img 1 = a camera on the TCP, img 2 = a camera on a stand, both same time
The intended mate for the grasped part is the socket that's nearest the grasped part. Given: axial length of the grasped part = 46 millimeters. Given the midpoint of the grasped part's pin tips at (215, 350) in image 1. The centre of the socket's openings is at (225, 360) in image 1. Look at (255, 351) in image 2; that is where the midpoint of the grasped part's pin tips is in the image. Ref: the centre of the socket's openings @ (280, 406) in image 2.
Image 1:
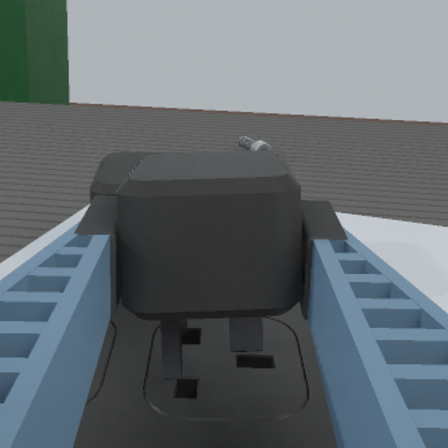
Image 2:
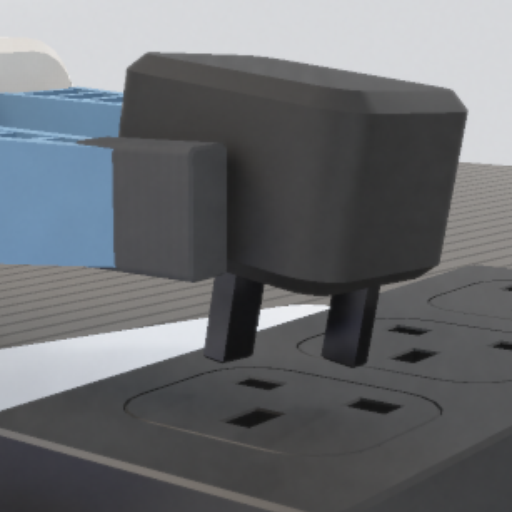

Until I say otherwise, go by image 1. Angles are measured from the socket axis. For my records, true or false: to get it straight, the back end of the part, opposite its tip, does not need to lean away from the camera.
True

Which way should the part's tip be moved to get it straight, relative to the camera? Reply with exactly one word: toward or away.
away

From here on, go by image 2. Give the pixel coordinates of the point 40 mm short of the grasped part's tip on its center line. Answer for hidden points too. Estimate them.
(293, 108)

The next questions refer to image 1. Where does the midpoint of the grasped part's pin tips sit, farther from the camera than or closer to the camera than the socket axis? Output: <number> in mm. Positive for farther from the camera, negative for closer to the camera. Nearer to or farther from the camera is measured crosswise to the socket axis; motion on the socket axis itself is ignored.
-7.0

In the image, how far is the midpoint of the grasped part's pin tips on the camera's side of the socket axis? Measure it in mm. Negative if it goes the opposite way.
+7.0

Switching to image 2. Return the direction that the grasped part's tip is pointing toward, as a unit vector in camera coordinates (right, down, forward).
[-0.11, 0.96, 0.25]

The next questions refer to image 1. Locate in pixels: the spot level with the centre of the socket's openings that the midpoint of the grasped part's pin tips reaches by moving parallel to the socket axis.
(214, 377)

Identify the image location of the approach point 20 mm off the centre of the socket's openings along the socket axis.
(228, 289)

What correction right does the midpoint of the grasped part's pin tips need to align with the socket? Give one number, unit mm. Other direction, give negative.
+2.7

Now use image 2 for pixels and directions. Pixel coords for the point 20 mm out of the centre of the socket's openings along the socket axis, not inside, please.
(281, 283)

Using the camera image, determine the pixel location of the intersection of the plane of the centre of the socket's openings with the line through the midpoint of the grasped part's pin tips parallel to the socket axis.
(255, 395)

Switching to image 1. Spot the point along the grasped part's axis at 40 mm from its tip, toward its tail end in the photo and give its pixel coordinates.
(210, 187)

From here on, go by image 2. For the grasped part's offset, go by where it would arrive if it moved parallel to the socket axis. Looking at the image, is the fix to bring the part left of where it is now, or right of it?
The fix is to bring it right.

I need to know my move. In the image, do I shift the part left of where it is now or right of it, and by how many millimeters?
Right of it, 4.1 mm
